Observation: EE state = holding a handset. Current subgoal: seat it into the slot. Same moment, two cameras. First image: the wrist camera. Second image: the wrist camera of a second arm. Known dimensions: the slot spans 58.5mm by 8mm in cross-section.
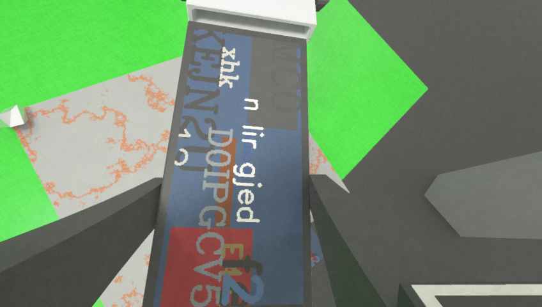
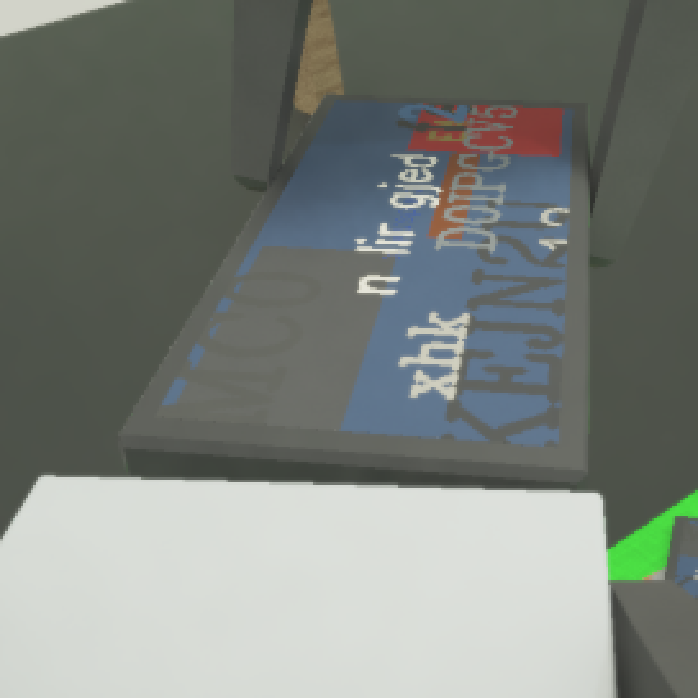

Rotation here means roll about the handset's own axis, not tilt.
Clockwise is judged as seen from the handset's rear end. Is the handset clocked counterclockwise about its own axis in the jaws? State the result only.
no
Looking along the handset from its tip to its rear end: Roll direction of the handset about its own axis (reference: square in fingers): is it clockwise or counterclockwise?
counterclockwise
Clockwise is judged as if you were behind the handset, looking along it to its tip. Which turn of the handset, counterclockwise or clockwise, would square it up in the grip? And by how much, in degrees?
counterclockwise, 12°
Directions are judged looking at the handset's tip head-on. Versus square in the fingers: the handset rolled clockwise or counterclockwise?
counterclockwise
